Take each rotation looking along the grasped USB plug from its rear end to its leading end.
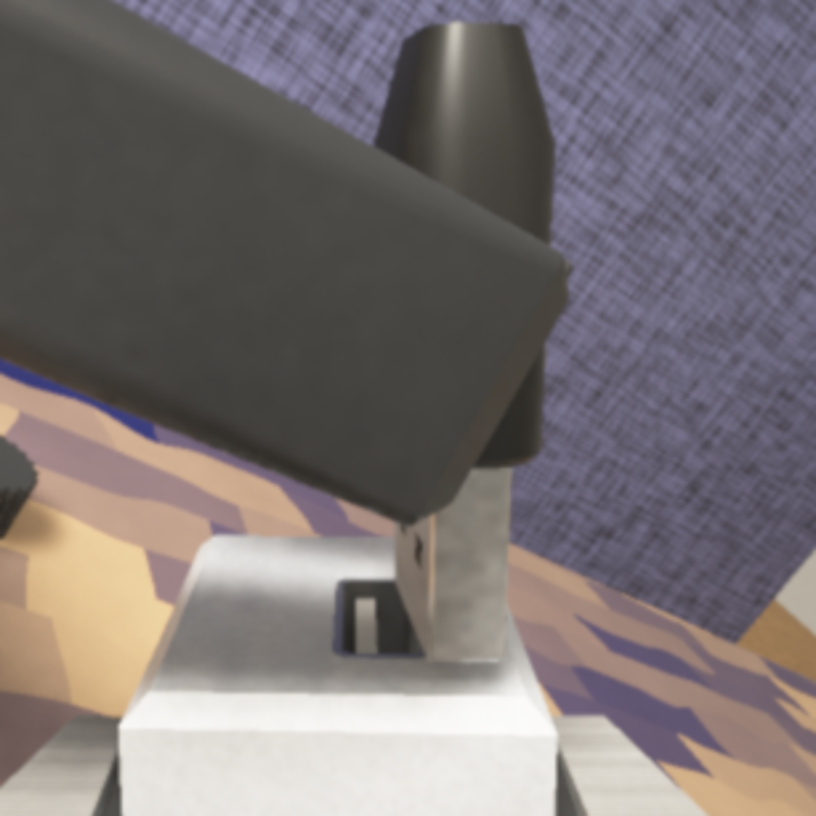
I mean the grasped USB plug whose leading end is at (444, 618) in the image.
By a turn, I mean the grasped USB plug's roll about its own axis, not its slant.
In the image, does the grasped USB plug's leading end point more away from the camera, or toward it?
Away
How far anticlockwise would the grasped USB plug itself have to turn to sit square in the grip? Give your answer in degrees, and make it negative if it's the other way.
-7.4
